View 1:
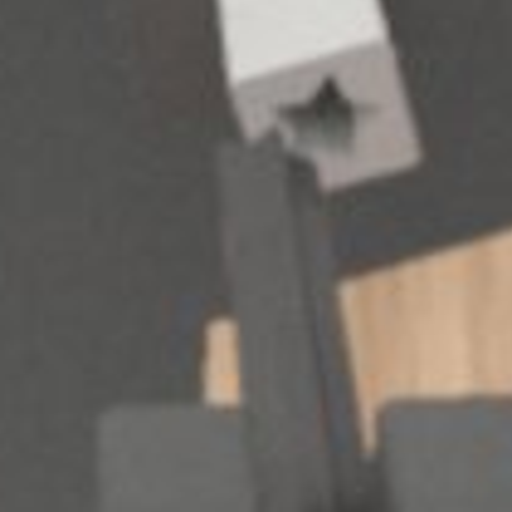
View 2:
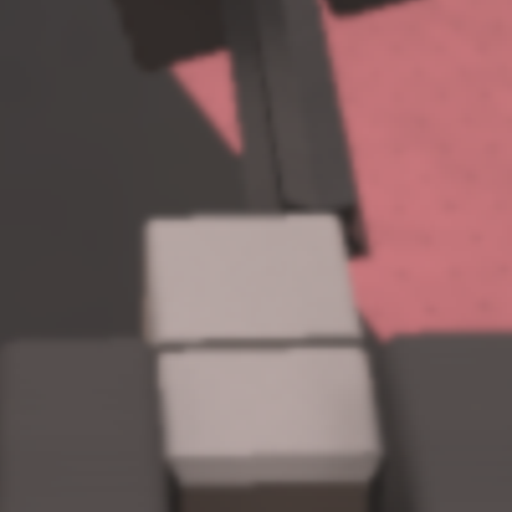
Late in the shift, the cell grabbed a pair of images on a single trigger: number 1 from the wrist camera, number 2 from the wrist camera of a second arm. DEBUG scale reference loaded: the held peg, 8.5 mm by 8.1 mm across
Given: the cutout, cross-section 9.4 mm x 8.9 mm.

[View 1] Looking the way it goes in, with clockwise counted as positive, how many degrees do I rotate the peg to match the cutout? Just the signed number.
-14.3

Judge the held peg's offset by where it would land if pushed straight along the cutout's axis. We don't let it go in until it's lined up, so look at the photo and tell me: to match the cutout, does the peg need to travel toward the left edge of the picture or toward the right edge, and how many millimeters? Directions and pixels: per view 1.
Toward the right edge, 6 mm

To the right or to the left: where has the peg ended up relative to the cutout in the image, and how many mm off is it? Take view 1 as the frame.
To the left, 6 mm
